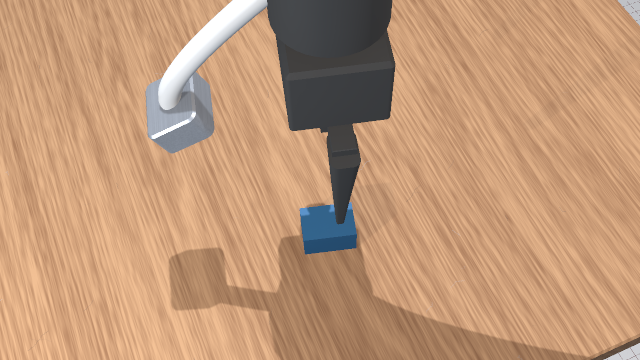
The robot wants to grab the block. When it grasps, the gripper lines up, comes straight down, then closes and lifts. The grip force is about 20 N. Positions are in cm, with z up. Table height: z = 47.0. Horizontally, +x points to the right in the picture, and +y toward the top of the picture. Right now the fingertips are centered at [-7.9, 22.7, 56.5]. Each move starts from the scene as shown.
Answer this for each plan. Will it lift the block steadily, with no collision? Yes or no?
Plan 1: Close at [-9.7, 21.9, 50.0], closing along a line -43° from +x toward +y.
No
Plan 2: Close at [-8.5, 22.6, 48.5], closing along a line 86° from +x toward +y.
Yes
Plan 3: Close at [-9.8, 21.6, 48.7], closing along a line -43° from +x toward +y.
No
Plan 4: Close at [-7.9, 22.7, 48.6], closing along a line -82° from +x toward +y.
Yes
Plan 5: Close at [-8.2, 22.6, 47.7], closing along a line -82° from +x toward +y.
Yes
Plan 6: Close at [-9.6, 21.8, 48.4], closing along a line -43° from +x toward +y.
No
